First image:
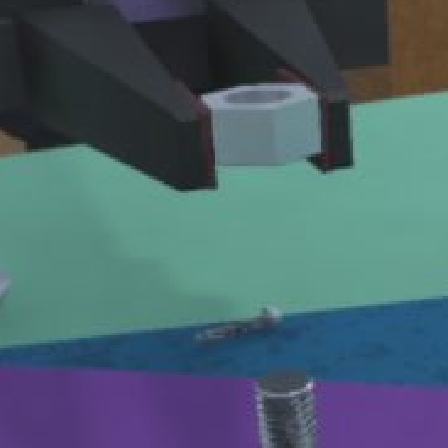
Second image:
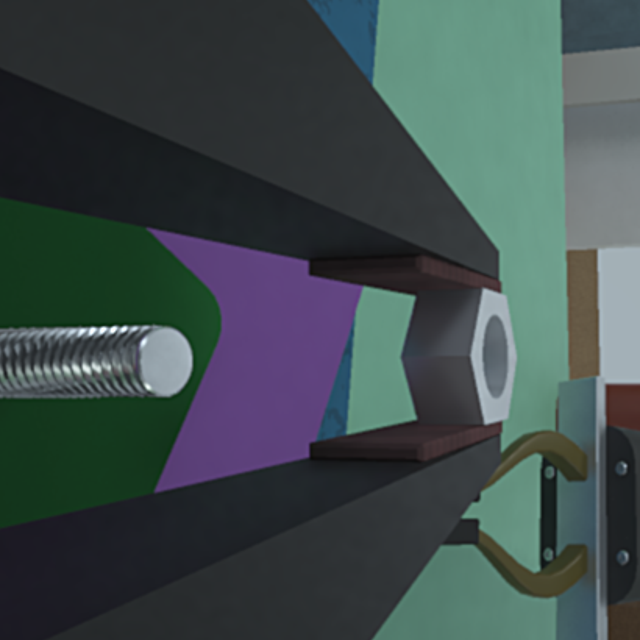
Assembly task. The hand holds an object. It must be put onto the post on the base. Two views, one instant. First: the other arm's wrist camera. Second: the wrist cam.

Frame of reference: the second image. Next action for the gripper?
It's lined up and straight, so push it straight on.
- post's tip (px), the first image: (283, 382)
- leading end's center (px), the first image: (262, 152)
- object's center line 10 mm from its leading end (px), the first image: (258, 97)
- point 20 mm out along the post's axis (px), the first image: (275, 288)
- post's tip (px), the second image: (167, 361)
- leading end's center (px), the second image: (431, 357)
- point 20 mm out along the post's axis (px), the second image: (275, 360)
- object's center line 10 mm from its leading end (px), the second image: (494, 356)
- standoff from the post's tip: 46.5 mm
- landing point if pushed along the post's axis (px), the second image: (166, 360)
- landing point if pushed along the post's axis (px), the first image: (283, 381)
